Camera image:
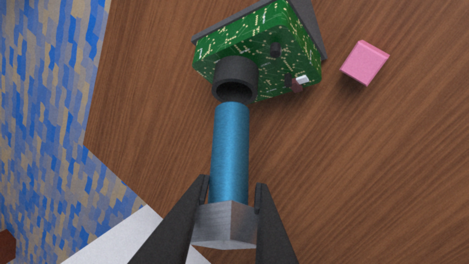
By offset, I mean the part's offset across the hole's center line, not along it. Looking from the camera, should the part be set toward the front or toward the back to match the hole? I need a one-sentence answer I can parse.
It should be set toward the front.
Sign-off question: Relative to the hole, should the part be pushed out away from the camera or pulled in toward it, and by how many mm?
In toward the camera, 3.9 mm
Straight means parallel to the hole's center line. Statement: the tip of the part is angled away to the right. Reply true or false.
false
